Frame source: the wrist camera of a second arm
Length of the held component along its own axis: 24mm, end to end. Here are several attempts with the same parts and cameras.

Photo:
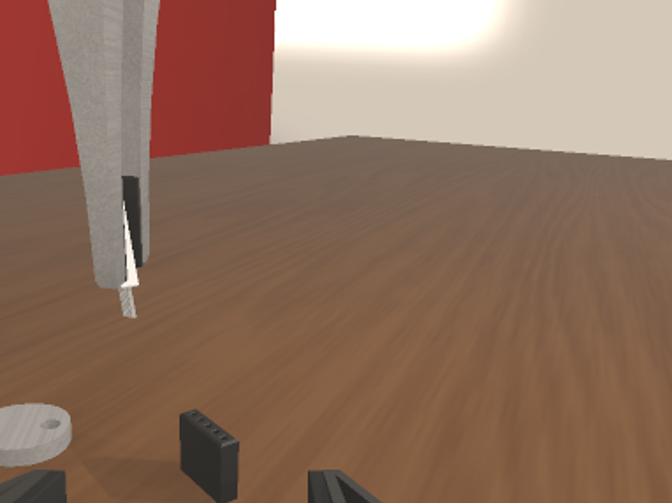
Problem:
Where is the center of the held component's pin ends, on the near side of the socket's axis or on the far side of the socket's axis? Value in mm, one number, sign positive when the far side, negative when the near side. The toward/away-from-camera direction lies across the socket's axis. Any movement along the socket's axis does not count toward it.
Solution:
29.4

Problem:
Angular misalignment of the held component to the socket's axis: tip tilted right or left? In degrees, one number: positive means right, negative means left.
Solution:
8

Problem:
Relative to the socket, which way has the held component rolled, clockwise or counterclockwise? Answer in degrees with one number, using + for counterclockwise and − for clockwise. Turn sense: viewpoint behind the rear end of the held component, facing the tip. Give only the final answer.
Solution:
-14

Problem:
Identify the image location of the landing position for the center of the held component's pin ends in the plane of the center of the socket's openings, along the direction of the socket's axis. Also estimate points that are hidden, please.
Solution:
(131, 361)

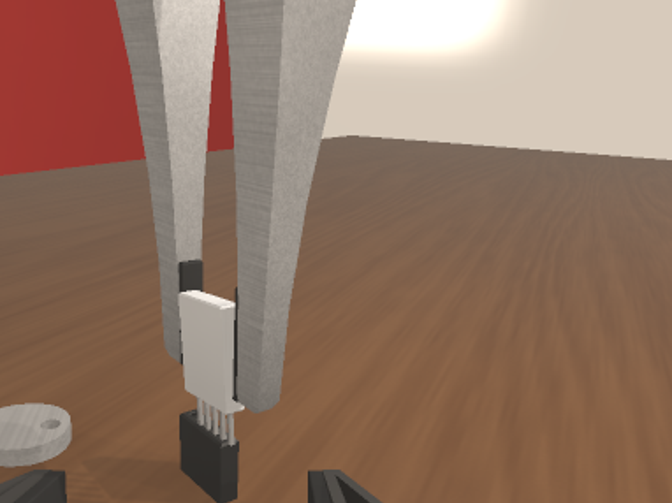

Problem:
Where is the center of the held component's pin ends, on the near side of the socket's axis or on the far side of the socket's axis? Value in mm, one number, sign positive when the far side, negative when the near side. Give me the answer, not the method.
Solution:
-4.3

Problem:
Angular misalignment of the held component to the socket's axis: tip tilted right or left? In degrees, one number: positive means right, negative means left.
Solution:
4

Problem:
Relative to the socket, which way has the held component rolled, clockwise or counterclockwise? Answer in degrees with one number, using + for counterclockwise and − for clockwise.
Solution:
-2

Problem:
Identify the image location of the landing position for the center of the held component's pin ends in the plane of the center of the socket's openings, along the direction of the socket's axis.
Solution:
(215, 437)

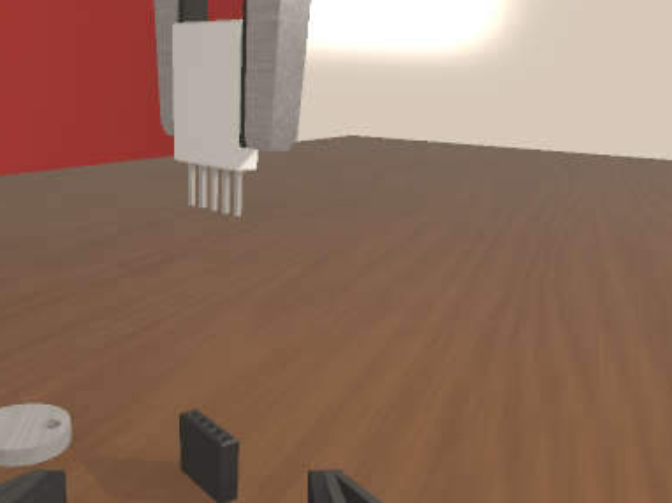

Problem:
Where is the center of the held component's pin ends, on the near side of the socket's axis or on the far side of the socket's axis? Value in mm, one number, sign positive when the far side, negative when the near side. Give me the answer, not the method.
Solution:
-6.0

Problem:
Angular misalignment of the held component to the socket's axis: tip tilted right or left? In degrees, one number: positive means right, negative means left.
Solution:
0

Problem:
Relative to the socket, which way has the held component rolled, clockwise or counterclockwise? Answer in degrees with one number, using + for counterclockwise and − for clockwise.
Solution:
7

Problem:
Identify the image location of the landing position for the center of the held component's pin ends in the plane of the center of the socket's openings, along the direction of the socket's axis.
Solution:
(211, 442)
